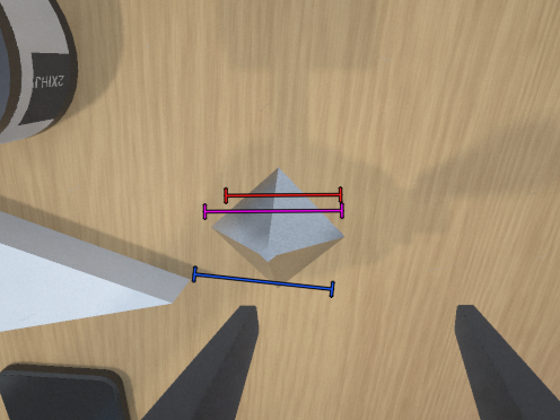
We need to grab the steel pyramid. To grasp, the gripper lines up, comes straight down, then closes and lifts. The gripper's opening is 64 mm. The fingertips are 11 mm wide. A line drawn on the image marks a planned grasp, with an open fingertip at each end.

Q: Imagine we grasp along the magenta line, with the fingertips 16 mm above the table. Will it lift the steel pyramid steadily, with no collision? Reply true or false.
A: false
